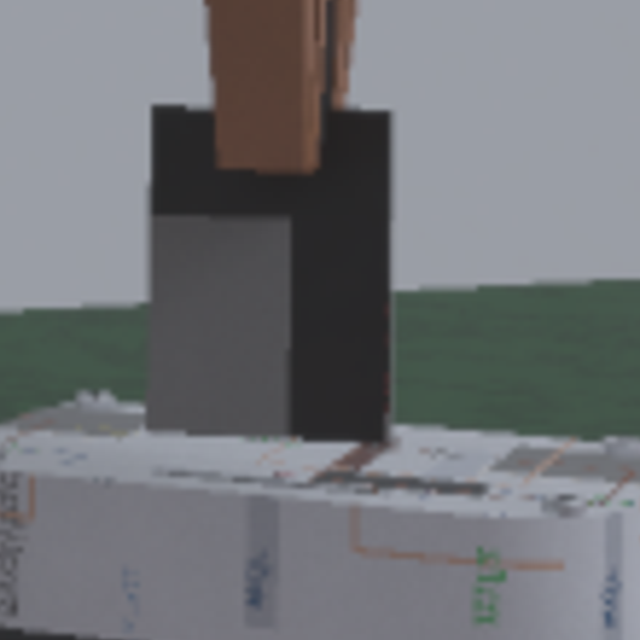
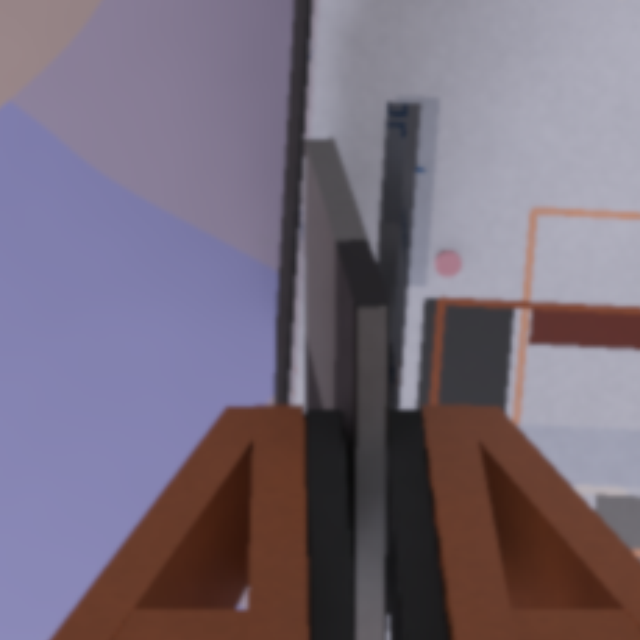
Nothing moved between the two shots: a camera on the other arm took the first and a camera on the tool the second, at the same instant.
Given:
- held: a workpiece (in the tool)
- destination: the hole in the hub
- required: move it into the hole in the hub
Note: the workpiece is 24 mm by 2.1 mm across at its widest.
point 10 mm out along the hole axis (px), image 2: (399,313)
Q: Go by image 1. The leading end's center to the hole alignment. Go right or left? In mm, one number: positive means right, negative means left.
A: 0.4
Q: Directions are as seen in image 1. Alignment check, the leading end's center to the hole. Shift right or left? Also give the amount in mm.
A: right, 0.4 mm
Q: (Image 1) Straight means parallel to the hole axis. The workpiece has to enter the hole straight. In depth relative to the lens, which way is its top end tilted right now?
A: Away from the lens
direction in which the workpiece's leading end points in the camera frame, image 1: [-0.02, 0.99, -0.14]
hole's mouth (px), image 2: (393,259)
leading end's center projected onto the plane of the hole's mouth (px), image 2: (317,269)
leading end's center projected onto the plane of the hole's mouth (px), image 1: (267,493)
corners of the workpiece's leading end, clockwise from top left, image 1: (146,433), (151,431), (392,443), (388,445)
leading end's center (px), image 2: (318,297)
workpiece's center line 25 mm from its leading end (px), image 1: (270,179)
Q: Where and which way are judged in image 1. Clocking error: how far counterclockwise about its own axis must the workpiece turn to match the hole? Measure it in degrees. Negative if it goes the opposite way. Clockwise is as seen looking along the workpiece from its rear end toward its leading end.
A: -3.1
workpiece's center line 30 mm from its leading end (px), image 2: (367,481)
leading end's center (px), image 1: (268,438)
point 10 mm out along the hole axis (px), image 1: (273,380)
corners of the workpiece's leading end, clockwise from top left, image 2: (304,138), (333,137), (332,452), (304,453)
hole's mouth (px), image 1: (271,482)
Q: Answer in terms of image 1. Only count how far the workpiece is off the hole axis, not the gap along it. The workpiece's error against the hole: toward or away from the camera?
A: Toward
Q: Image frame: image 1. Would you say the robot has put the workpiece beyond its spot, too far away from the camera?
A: No
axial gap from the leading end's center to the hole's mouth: 5.3 mm
